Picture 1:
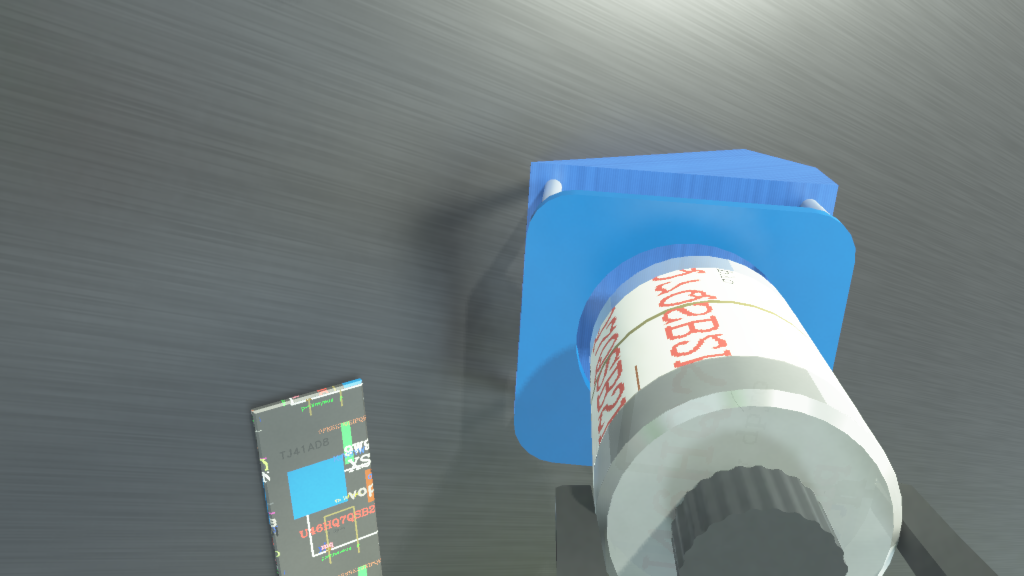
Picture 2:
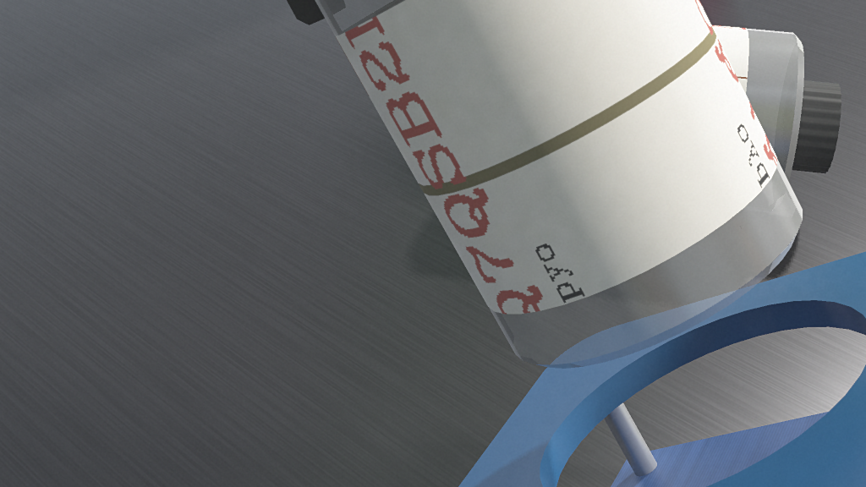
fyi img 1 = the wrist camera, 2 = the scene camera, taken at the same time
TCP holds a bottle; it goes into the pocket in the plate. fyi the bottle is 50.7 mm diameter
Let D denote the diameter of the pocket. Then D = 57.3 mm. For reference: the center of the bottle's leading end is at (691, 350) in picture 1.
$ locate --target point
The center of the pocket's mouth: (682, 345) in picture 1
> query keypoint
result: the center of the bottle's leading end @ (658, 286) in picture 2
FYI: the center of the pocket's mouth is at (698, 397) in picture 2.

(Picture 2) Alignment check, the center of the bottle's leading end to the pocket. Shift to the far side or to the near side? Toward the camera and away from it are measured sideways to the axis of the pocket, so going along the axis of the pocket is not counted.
near side

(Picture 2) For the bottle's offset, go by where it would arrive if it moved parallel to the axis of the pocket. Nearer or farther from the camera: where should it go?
nearer

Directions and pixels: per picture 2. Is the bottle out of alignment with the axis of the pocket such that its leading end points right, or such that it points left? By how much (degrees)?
left, 0.3 deg
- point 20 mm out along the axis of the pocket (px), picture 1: (690, 377)
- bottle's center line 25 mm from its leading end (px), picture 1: (706, 396)
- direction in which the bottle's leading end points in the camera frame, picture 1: [0.07, -0.33, 0.94]
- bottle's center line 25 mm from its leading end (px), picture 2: (586, 151)
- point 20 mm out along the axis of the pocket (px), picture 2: (641, 292)
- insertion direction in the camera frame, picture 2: [0.49, 0.85, 0.20]
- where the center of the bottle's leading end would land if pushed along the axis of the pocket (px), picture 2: (707, 377)
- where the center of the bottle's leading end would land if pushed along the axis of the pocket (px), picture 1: (683, 323)
